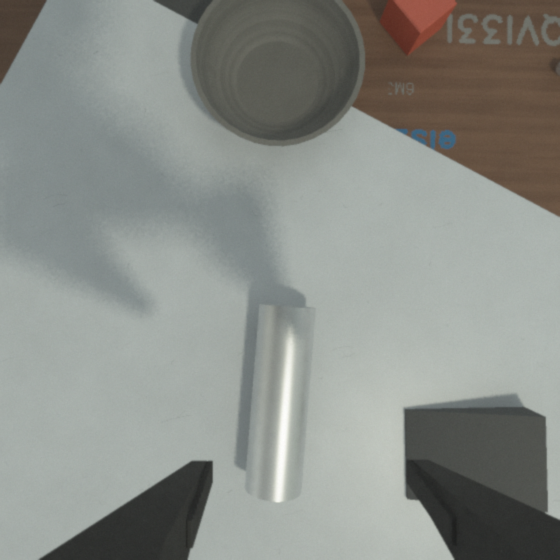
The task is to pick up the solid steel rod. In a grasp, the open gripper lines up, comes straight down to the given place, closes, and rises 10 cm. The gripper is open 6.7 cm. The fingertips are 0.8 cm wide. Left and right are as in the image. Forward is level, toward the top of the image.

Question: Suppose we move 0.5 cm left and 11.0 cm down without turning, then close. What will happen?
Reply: It's held firmly, and lifts cleanly.

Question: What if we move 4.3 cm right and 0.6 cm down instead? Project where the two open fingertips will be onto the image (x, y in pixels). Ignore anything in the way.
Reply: [334, 464] and [518, 463]

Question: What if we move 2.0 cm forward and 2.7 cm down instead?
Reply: [221, 394] and [386, 394]
